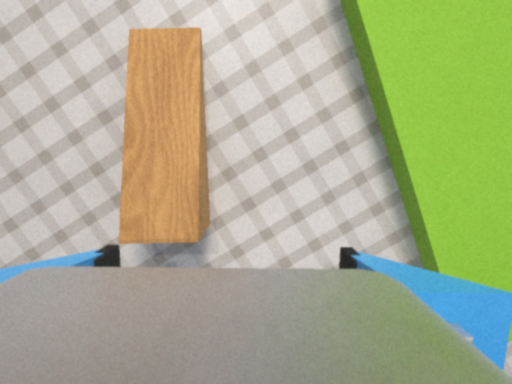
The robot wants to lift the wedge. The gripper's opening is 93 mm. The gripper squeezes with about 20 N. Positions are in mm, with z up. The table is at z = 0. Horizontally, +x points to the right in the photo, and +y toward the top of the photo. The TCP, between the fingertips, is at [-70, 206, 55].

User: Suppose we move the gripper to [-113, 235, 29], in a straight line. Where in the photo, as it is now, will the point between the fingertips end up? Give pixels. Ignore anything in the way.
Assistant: [151, 187]

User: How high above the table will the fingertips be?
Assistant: 29 mm

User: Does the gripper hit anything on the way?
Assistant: No

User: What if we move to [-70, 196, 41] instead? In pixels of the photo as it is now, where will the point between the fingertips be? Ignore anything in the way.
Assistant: [233, 270]

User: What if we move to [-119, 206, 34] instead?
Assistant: [137, 246]
